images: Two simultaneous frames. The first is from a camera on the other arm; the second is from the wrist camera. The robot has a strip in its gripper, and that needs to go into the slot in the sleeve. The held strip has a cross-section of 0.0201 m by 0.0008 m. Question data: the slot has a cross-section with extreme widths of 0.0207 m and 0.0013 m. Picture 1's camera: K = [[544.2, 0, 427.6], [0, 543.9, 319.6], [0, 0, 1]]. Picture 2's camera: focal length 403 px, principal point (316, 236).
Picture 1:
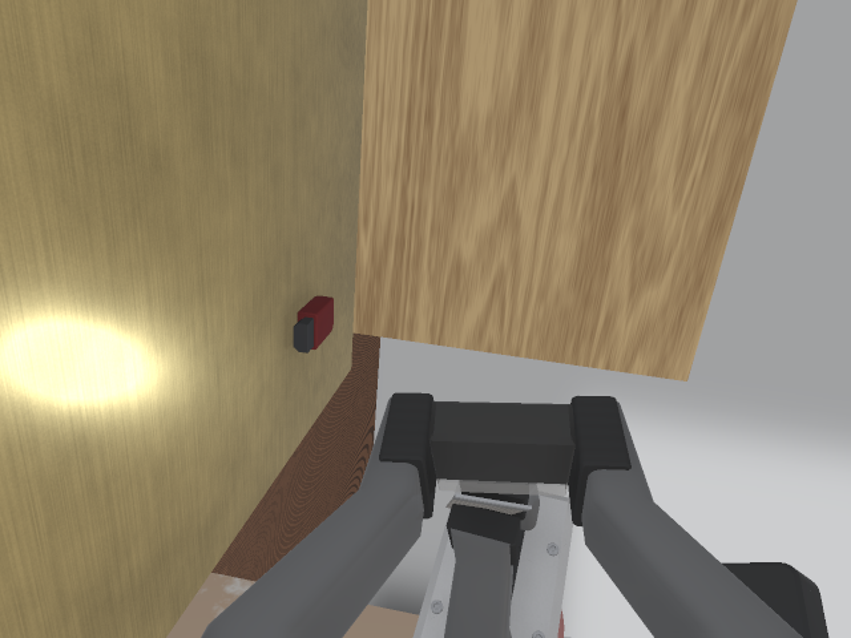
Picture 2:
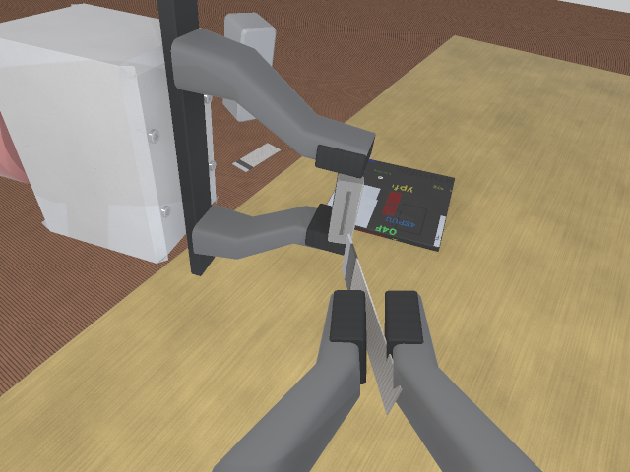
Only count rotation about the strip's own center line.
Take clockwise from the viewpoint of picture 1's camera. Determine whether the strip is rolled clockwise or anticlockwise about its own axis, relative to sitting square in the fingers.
Anticlockwise
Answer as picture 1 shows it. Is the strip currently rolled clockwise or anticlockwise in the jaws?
Anticlockwise
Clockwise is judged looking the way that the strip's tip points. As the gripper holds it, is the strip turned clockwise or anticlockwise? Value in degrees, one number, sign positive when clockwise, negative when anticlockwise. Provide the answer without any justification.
+10
